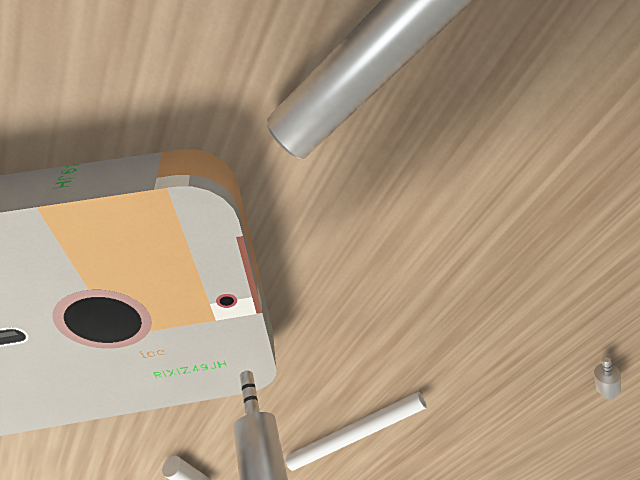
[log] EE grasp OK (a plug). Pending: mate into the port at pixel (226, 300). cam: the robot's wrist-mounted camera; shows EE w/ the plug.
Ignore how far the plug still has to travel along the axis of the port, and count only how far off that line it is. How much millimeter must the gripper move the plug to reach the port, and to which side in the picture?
5 mm to the left
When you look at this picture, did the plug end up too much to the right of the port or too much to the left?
right
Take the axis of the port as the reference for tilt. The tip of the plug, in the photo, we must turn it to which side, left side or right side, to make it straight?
right
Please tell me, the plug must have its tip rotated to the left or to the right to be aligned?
To the right.
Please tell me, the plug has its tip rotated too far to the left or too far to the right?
Too far to the left.
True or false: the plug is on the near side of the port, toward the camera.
False
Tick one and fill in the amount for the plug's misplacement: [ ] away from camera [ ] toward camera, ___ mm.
Away from camera, 11 mm
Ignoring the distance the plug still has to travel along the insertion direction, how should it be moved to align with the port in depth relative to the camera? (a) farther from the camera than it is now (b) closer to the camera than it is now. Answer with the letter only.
b
